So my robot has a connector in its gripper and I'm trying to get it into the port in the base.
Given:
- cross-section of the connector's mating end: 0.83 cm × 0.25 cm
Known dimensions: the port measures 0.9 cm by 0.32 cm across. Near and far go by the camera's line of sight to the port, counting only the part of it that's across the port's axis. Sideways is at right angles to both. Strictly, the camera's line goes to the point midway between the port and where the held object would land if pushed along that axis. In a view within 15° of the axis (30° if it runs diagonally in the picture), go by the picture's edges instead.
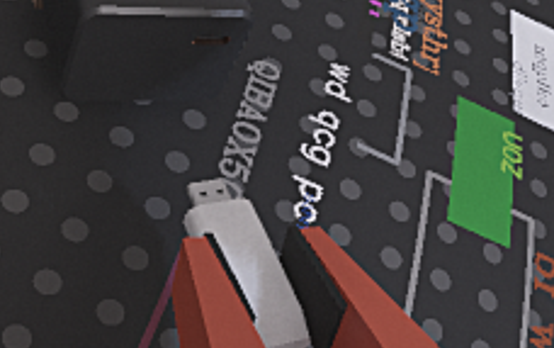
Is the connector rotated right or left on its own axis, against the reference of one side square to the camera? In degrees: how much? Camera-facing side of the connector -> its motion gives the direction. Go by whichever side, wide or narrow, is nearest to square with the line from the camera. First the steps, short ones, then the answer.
Across its leading end, its midline runs from [185, 187] to [222, 181]
Square to the camera, that would run from [185, 193] to [222, 175]
So it's rolled about 30° right
Answer: right, 30°
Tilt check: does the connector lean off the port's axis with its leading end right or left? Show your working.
Leading end at [204, 184]
30 mm back along its center line: [259, 308]
If it were straight, that would be at [237, 322]
The difference has a component of 25.0 px right
At about 5.57 px/mm, that's 25.0 / 5.57 = 4.5 mm
Its rear end leans asin(4.5 / 30) = 9° that way, so its leading end points left
Answer: left
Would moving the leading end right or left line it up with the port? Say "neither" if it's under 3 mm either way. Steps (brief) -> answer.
Leading end at [204, 184], port at [211, 40]
Gap along the axis ≈ 38.9 mm
Pushed straight in, it lands at [163, 39]
Its miss has a component of 45.2 px left
Scale that way ≈ 4.35 px/mm
Offset = 45.2 / 4.35 = 10.4 mm
Answer: right
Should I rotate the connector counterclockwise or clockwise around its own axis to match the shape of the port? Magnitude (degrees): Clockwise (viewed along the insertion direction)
clockwise, 3°
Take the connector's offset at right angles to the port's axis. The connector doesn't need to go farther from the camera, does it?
Yes, it does.
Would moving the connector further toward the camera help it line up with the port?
No
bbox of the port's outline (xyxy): [193, 35, 229, 45]
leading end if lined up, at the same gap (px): [257, 182]
